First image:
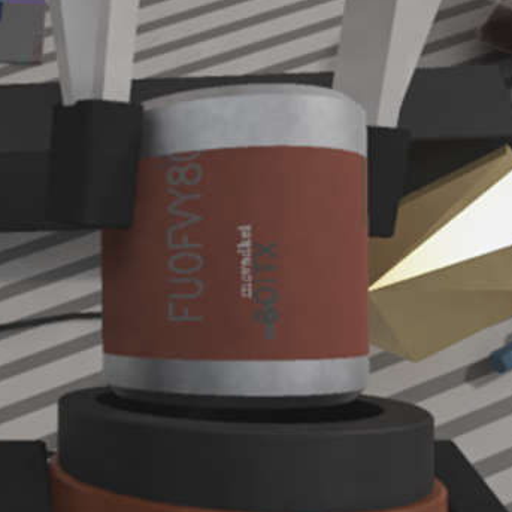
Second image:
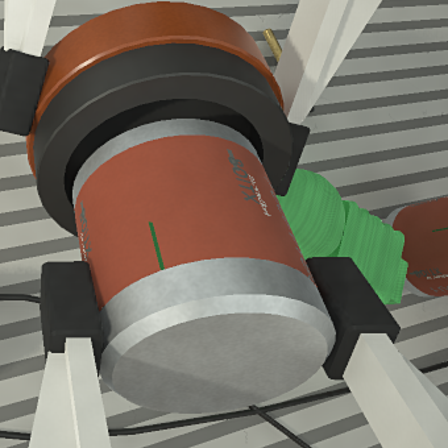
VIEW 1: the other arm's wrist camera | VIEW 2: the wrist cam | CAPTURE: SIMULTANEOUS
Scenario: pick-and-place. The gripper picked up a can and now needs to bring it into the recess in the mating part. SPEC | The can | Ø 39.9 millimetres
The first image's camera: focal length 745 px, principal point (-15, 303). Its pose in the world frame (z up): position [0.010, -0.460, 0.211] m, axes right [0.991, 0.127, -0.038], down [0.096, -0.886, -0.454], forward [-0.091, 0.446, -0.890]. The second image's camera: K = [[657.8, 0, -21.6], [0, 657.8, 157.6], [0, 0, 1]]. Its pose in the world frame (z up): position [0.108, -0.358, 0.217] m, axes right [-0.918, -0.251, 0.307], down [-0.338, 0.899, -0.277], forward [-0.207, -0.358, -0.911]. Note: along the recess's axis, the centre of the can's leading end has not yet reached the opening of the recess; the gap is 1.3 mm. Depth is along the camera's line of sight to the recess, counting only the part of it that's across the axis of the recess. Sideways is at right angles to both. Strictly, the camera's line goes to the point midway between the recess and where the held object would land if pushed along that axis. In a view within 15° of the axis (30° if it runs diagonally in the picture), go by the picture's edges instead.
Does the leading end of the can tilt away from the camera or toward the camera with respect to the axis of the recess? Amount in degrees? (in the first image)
Toward, 0.2 degrees
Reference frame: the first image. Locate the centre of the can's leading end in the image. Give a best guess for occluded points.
(229, 393)
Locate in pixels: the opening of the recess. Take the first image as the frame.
(231, 401)
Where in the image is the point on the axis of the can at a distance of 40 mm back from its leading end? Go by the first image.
(226, 143)
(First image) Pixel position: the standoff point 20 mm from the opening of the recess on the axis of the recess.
(231, 276)
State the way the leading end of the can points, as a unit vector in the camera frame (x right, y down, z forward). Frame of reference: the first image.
[0.01, 1.00, 0.00]
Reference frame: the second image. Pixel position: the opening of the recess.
(161, 174)
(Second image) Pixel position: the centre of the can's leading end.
(162, 180)
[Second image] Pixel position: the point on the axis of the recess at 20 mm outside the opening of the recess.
(182, 246)
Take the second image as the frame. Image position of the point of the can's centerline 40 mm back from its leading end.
(210, 346)
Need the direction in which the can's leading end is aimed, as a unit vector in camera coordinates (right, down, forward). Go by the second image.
[-0.02, -0.71, 0.71]
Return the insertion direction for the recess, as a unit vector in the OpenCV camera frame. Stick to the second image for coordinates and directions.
[-0.01, -0.70, 0.71]
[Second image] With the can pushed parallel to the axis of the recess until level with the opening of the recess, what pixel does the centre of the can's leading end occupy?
(161, 176)
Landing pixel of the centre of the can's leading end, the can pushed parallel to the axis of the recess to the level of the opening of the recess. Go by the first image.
(229, 400)
